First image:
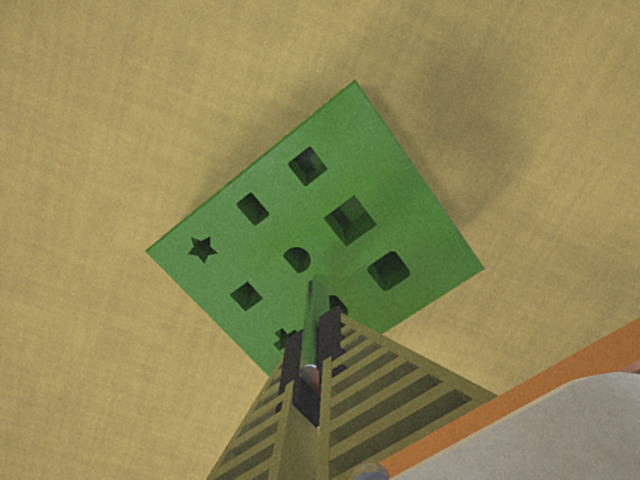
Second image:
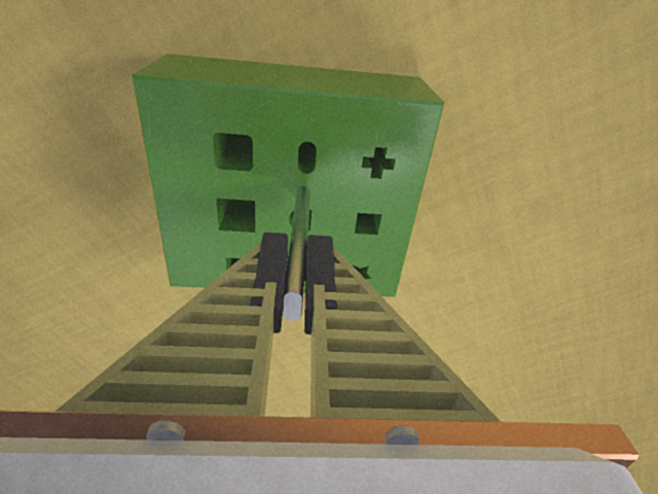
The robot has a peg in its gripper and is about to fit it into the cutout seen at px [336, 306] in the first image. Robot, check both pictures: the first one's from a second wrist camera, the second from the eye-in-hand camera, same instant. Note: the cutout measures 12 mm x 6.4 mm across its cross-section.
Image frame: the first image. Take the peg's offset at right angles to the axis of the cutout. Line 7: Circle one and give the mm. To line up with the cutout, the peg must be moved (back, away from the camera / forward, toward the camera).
Back, away from the camera, 11 mm
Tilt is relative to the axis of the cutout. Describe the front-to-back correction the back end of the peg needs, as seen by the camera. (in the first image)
Leaning away from the camera
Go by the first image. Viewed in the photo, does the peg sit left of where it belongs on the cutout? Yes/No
Yes
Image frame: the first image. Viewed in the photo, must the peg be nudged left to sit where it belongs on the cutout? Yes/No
No
